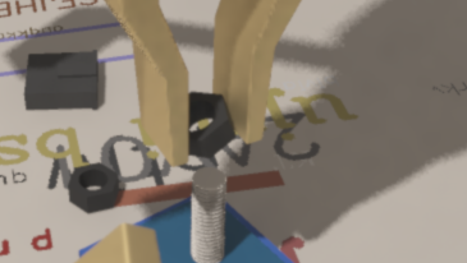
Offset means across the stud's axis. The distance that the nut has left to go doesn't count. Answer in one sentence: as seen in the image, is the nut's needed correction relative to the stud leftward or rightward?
Its needed correction is rightward.

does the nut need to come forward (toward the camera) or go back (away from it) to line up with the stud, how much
back, 2.0 mm

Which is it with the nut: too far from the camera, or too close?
Too close to the camera, 2.0 mm.

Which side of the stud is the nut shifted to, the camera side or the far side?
The camera side, 2.0 mm.

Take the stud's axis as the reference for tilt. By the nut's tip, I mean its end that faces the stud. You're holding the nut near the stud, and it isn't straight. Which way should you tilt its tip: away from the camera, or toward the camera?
toward

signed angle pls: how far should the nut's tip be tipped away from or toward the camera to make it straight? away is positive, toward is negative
-11°

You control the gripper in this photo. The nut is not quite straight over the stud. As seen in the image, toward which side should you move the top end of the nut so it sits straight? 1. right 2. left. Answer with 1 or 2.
1

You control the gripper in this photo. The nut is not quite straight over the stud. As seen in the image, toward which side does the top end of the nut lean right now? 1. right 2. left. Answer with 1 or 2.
2
